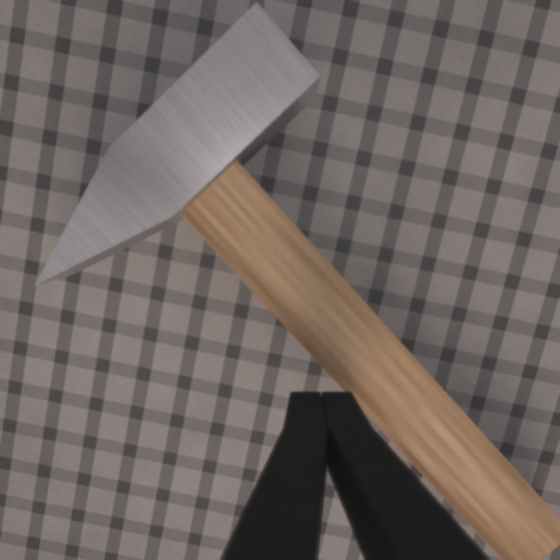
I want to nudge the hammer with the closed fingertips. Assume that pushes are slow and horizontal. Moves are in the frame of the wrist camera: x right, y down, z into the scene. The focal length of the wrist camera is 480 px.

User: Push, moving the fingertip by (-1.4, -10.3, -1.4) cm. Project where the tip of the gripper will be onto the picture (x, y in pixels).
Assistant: (274, 40)

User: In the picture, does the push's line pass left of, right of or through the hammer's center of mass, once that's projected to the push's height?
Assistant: Right of it

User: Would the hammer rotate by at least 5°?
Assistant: Yes.

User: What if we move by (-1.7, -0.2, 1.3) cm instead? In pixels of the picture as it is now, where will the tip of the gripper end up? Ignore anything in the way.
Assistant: (265, 393)

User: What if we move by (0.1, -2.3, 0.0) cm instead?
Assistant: (324, 333)
